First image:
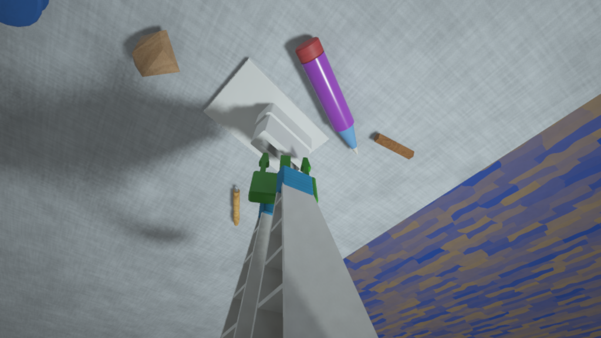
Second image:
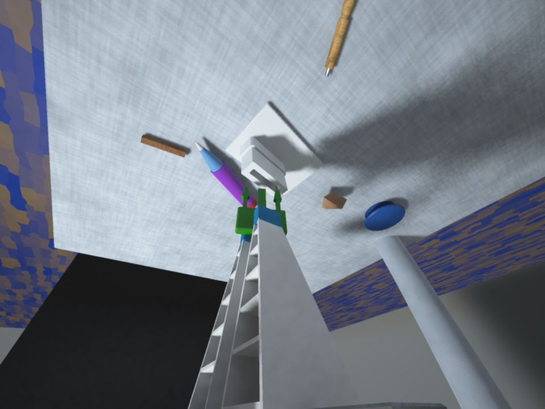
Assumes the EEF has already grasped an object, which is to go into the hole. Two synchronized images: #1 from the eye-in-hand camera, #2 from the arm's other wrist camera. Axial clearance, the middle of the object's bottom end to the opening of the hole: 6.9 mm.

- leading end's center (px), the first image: (285, 158)
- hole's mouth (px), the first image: (280, 156)
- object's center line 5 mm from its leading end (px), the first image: (285, 161)
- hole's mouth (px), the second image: (265, 181)
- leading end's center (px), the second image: (261, 190)
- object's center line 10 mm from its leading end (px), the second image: (261, 197)
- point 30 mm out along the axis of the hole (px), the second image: (268, 204)
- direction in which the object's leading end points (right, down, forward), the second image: [-0.02, -0.76, 0.65]
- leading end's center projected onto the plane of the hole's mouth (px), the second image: (261, 185)
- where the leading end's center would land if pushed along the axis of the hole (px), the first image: (286, 152)
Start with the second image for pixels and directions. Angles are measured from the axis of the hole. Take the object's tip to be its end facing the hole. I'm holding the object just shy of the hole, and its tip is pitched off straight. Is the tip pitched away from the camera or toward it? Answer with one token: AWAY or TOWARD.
TOWARD
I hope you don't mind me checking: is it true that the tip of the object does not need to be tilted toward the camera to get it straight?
Yes
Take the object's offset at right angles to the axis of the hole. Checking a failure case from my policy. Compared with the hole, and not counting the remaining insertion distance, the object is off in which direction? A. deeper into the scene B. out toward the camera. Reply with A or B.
A
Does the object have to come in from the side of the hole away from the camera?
Yes
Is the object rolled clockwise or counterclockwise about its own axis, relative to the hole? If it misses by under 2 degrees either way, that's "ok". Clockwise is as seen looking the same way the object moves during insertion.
counterclockwise
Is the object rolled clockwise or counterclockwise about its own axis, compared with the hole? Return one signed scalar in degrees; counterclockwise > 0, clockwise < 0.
37
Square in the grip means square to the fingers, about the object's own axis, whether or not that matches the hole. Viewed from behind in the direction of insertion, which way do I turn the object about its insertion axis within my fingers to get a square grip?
Clockwise
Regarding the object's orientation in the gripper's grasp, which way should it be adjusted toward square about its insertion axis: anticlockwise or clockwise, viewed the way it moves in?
Clockwise
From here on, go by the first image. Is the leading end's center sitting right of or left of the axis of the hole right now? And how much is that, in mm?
4 mm right
